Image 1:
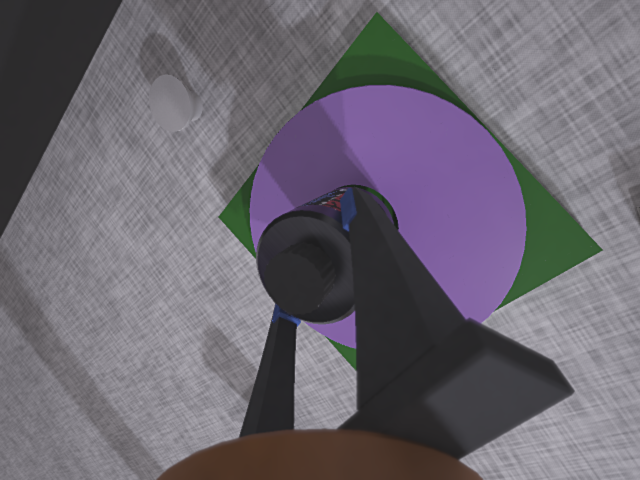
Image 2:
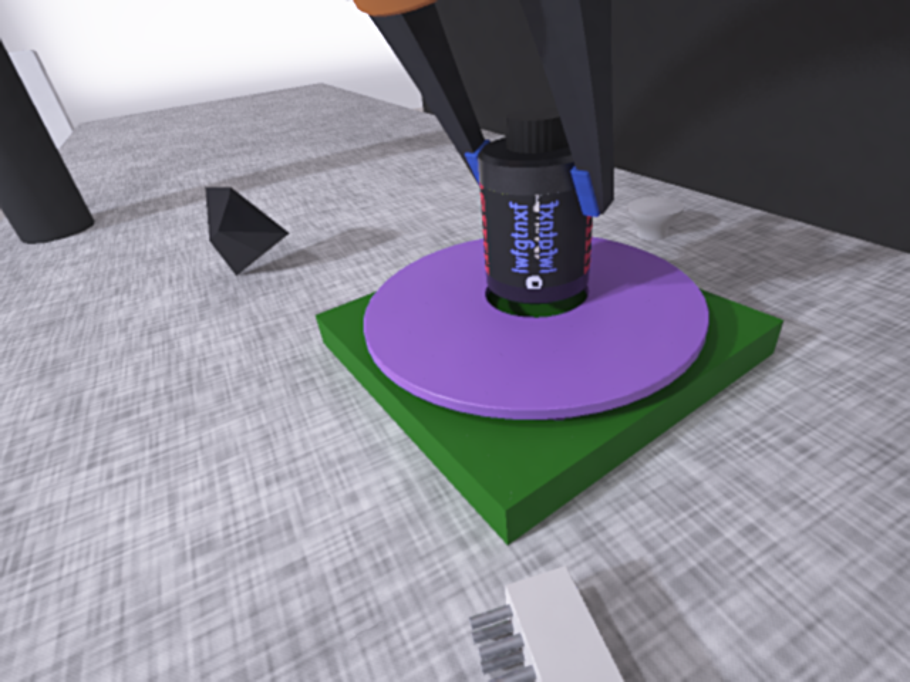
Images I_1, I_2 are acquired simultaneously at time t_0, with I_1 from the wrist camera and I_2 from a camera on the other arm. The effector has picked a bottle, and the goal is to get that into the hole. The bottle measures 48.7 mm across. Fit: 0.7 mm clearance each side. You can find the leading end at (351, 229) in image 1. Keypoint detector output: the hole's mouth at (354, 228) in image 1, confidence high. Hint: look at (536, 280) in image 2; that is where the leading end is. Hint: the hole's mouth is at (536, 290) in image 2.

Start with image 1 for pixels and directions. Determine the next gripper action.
It's lined up and straight, so push it straight in.
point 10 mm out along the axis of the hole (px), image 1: (349, 232)
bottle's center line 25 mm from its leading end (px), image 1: (337, 243)
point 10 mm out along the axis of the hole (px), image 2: (535, 272)
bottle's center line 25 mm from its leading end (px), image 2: (536, 231)
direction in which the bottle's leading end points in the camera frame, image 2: [0.10, 0.82, 0.57]
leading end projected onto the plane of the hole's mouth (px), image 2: (536, 290)
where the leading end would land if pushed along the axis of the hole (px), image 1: (354, 227)
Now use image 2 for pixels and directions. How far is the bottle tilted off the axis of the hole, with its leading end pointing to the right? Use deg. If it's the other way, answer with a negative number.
0
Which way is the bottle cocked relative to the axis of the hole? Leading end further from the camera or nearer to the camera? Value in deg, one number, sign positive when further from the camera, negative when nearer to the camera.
0
